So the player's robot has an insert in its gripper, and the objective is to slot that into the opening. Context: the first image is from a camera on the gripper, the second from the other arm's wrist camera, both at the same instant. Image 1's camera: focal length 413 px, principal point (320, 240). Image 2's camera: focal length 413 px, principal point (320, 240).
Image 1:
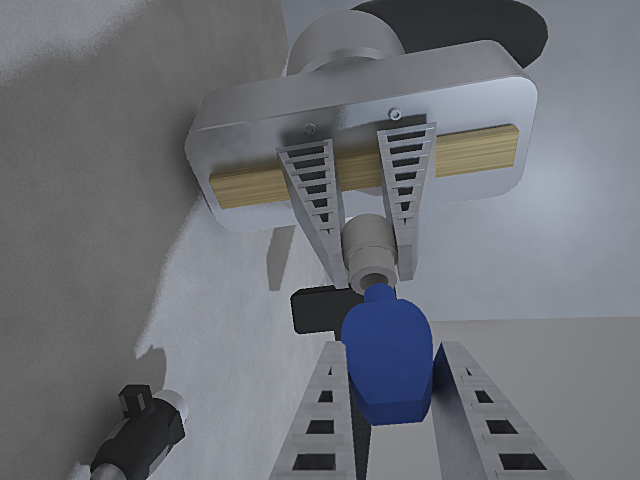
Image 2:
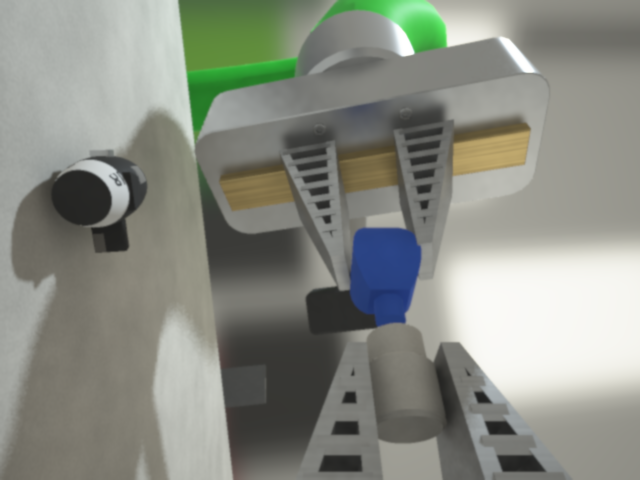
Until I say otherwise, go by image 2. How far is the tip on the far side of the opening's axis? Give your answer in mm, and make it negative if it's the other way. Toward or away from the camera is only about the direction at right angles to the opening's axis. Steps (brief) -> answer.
Tip at (391, 323), opening at (393, 338)
Gap along the axis ≈ 8.8 mm
Pushed straight in, it lands at (395, 349)
Its miss has a component of 11.8 px farther from the camera
Scale that way ≈ 1.98 px/mm
Offset = 11.8 / 1.98 = 6.0 mm
=> 6.0
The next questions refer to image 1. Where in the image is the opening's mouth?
(373, 282)
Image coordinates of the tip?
(378, 292)
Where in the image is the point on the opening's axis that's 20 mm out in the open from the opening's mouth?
(381, 338)
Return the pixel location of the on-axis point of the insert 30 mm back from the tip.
(393, 393)
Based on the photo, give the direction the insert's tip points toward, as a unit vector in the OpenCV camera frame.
[-0.01, -0.70, 0.72]
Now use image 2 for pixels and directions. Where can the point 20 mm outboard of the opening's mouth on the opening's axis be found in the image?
(385, 280)
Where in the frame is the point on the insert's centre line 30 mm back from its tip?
(380, 249)
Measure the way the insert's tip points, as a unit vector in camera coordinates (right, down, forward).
[0.00, 0.70, -0.72]
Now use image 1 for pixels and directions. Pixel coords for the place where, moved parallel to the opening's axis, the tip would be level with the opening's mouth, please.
(375, 269)
